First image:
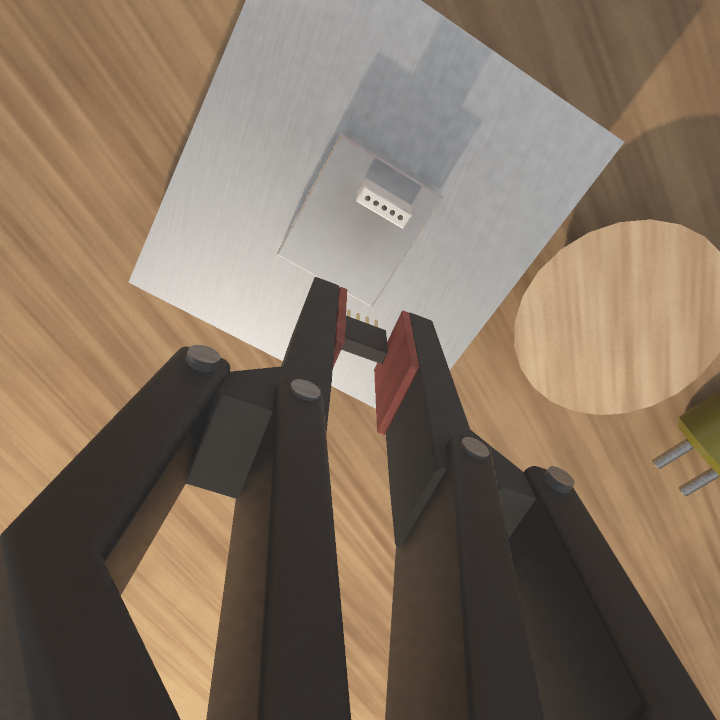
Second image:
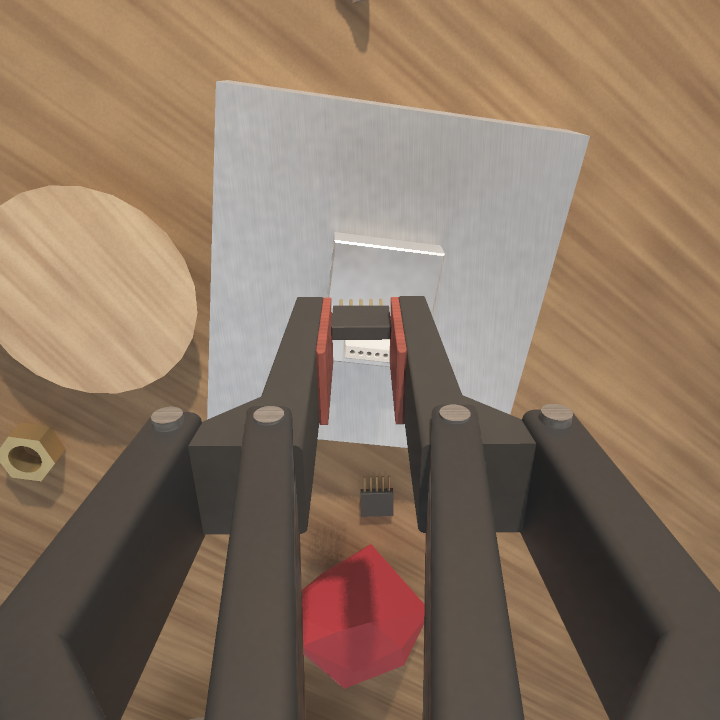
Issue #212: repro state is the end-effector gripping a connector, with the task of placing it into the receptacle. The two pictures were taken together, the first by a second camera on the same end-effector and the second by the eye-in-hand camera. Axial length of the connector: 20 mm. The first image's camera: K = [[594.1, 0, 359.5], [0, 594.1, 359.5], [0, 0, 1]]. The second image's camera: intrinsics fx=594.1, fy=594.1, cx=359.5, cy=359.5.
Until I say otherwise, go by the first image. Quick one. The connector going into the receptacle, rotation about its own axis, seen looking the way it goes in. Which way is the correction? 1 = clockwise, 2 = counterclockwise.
1
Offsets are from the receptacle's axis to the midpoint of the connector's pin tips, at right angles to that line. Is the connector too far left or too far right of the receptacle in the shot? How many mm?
Left, 5.5 mm
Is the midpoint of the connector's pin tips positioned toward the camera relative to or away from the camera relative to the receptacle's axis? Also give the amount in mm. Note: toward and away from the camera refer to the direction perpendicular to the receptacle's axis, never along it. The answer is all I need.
23.5 mm away
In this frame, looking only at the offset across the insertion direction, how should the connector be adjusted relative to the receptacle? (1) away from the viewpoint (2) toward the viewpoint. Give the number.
2
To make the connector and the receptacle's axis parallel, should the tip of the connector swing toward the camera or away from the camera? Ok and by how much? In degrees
1 degree toward
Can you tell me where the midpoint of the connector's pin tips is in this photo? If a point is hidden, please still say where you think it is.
(358, 314)
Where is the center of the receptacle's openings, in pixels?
(384, 207)
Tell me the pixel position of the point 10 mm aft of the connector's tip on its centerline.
(357, 331)
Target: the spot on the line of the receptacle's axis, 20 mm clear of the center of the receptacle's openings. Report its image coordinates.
(384, 229)
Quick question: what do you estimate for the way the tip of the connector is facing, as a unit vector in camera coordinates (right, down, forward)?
[0.00, -0.47, 0.88]
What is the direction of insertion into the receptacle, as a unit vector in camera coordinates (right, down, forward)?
[0.03, -0.48, 0.88]
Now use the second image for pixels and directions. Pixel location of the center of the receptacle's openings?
(369, 354)
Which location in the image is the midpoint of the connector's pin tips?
(360, 300)
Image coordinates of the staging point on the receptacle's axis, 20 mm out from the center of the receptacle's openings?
(372, 386)
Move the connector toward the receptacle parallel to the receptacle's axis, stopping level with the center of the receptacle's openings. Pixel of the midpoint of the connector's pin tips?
(359, 278)
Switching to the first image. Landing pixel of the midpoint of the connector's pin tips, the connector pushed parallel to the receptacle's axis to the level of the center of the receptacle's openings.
(360, 288)
